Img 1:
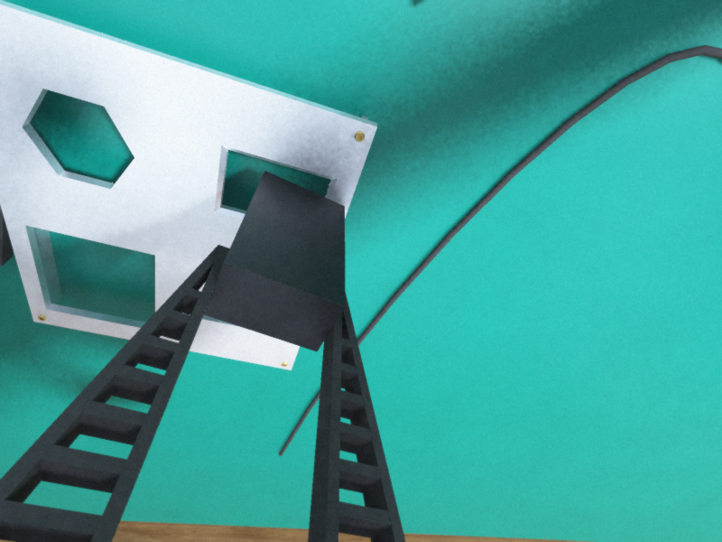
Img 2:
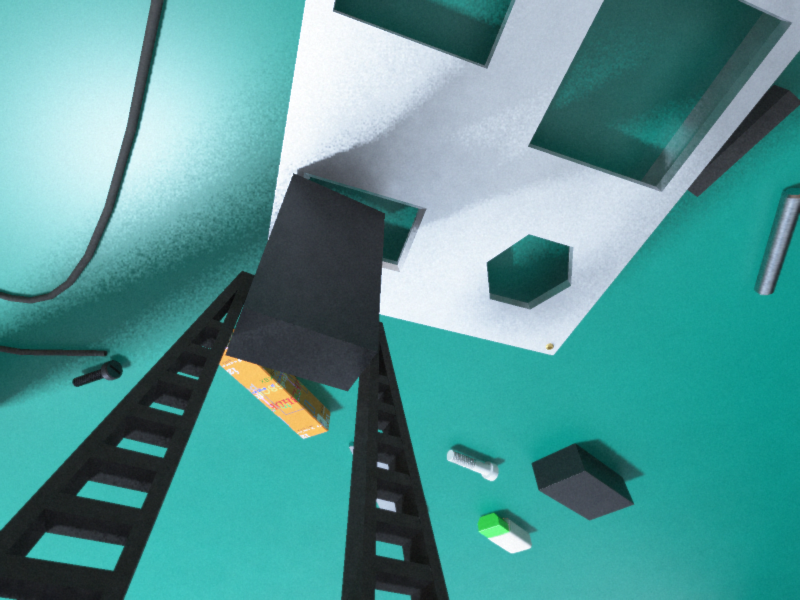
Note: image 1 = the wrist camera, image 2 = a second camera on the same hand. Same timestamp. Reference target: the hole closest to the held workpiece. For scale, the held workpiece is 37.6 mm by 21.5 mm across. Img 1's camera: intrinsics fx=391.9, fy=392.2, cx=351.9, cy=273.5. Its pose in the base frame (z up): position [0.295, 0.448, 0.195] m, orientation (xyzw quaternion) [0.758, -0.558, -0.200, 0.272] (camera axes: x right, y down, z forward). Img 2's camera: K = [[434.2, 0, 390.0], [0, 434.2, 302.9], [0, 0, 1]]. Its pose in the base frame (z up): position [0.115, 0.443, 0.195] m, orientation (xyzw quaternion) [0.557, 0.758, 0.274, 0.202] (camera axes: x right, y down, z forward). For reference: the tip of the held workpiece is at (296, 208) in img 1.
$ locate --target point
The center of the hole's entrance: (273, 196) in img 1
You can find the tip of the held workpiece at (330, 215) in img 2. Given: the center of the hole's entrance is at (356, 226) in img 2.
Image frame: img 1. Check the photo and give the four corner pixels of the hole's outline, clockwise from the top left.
(225, 151), (331, 181), (314, 234), (219, 209)
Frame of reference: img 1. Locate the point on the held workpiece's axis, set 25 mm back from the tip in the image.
(290, 236)
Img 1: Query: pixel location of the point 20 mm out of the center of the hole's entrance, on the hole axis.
(266, 219)
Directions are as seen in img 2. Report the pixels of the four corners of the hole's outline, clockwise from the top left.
(308, 178), (420, 211), (397, 267), (295, 241)
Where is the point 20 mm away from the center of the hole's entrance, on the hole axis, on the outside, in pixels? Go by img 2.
(353, 253)
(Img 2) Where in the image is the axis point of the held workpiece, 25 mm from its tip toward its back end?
(322, 254)
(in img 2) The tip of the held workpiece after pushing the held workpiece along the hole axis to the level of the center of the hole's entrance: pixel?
(330, 213)
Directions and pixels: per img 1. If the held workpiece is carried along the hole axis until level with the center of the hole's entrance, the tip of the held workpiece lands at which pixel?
(297, 207)
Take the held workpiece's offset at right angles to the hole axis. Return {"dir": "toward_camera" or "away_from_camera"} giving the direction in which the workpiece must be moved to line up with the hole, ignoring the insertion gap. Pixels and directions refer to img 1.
{"dir": "toward_camera"}
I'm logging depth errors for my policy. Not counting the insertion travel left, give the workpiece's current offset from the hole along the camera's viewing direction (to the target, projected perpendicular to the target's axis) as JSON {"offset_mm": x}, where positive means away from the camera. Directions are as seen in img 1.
{"offset_mm": 2.3}
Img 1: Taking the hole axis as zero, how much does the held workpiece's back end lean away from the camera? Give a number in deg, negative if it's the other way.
-4
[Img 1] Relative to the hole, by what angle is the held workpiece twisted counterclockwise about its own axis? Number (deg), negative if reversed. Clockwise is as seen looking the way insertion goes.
-9
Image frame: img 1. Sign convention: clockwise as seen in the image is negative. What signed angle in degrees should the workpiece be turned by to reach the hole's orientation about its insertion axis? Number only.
9
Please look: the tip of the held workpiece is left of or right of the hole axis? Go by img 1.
right
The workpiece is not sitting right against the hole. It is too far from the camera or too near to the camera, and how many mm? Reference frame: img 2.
Too near to the camera, by 3.5 mm.
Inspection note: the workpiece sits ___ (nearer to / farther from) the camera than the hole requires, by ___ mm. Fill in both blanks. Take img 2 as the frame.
Nearer to, 3.5 mm
